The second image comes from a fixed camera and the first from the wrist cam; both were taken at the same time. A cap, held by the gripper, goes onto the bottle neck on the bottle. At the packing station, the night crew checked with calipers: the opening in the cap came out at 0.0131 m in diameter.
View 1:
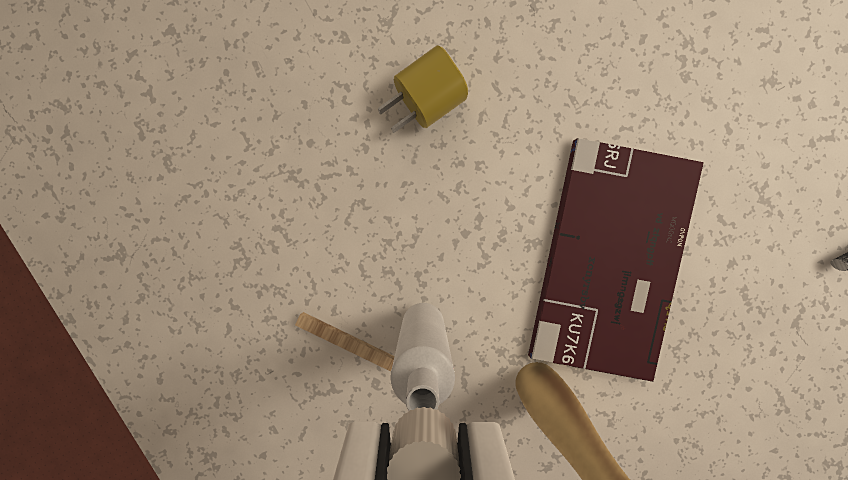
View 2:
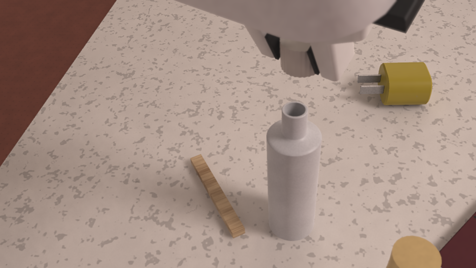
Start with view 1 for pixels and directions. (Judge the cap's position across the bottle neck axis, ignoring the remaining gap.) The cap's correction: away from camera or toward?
Away from the camera.

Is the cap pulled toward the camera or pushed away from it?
pulled
